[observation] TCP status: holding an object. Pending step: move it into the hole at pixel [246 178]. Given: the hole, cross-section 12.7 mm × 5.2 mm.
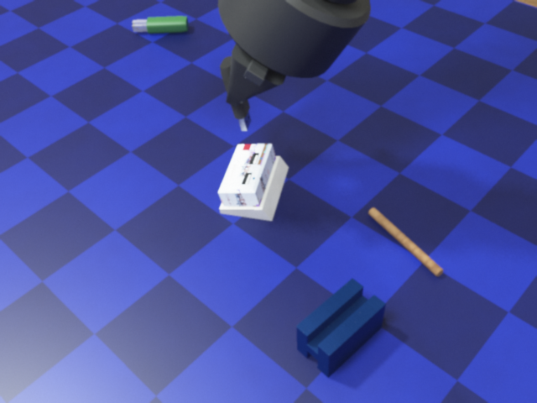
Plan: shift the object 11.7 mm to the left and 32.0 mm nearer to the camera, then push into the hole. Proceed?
Yes. It's already straight, so go ahead.
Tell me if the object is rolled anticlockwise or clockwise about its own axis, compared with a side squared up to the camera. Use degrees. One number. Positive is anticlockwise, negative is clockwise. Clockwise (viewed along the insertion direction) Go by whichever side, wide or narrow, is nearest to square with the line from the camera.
-26
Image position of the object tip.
(246, 125)
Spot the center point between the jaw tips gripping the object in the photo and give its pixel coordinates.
(234, 93)
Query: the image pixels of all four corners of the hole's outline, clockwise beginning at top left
(245, 172), (252, 172), (247, 184), (240, 184)
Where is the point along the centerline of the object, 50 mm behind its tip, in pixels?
(228, 66)
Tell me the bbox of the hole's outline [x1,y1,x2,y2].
[240, 172, 252, 184]
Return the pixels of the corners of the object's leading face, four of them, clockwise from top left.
(245, 120), (251, 120), (247, 131), (241, 131)
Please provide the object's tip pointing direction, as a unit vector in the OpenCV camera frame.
[0.22, 0.70, 0.68]
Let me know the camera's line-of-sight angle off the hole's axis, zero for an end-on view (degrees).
51 degrees
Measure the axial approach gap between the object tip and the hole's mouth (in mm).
20.3 mm
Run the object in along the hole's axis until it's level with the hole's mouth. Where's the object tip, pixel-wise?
(253, 147)
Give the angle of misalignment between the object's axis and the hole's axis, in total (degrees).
1 degree
